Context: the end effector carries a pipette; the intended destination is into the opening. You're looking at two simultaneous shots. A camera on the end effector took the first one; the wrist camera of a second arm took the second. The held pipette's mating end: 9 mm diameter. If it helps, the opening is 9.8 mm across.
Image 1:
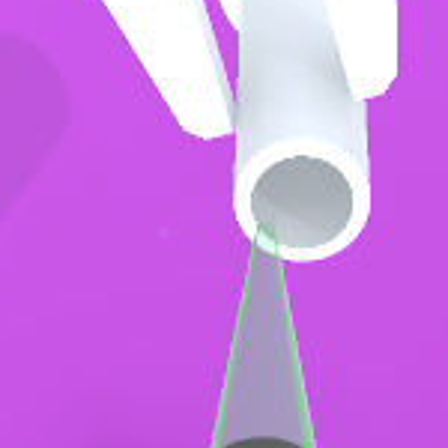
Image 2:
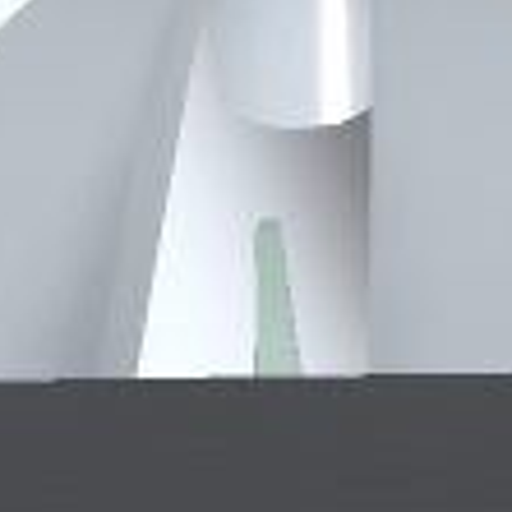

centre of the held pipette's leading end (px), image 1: (265, 230)
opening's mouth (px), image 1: (302, 203)
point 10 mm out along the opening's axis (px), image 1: (302, 256)
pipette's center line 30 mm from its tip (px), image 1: (264, 385)
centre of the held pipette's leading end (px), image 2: (268, 224)
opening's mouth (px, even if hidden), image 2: (299, 92)
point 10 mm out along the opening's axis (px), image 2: (303, 205)
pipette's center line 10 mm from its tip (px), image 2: (276, 339)
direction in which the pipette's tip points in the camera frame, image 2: [-0.04, -0.96, -0.29]
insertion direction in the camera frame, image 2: [-0.02, -0.93, -0.37]
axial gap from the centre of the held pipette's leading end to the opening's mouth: 9.7 mm
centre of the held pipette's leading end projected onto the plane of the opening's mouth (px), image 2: (264, 112)
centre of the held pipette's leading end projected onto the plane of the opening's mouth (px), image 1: (266, 179)
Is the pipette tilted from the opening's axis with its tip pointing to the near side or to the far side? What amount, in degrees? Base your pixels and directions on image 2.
far side, 4.7°
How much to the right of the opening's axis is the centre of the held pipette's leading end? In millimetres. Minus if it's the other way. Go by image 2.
-2.8
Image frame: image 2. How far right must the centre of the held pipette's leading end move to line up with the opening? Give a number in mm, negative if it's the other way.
+2.8
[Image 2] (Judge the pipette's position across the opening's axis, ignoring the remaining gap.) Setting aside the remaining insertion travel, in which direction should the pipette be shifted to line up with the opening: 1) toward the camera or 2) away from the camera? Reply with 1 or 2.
2
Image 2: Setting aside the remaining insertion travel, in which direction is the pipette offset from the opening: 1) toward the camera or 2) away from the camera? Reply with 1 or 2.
1
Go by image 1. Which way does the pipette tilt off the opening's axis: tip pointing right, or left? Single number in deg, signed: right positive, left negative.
-0.2
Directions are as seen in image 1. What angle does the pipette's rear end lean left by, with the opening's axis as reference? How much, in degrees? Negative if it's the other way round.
-0.2
